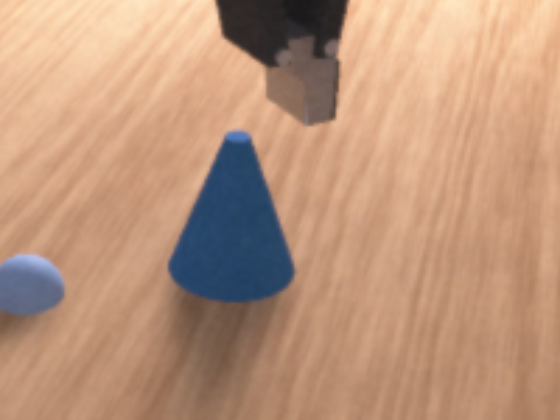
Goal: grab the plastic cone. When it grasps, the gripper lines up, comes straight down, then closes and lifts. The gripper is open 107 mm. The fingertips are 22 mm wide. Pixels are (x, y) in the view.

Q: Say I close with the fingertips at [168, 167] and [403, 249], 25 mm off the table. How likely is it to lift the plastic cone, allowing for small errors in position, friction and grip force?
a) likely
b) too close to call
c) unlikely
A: b
